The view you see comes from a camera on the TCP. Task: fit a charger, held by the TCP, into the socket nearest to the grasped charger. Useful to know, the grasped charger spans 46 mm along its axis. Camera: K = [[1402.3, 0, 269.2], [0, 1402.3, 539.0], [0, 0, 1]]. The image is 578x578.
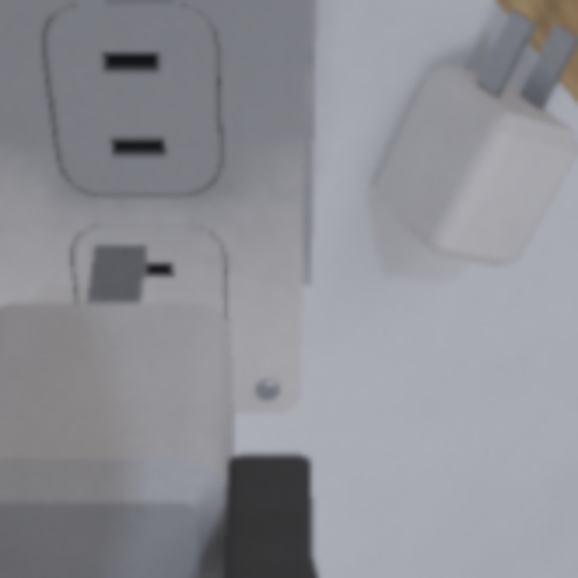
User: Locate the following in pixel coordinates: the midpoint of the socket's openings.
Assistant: (135, 105)

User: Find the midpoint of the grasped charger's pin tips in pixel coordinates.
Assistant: (125, 289)

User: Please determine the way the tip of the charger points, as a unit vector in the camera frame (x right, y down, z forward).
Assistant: [0.00, -0.75, 0.66]

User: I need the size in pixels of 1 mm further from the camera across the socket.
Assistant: 6.6

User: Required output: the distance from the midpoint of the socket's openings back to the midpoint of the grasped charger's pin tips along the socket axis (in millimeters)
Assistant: 30.8 mm

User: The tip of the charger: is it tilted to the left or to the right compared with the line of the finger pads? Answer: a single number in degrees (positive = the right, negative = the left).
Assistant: 0

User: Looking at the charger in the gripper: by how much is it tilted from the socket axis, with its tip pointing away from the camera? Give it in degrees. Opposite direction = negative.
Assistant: -2

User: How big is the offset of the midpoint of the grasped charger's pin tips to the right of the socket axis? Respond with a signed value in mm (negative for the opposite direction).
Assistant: 1.8

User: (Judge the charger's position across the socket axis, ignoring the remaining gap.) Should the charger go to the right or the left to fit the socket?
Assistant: It should go to the left.

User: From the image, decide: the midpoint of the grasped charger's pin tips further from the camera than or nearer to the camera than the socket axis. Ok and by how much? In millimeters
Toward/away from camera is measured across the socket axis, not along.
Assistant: Further, 7.7 mm

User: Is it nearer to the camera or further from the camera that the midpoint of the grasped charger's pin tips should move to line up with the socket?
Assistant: Nearer

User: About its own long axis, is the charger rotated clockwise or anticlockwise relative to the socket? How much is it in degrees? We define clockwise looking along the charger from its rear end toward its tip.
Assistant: 0°

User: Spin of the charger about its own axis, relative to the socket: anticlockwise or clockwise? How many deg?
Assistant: 0°
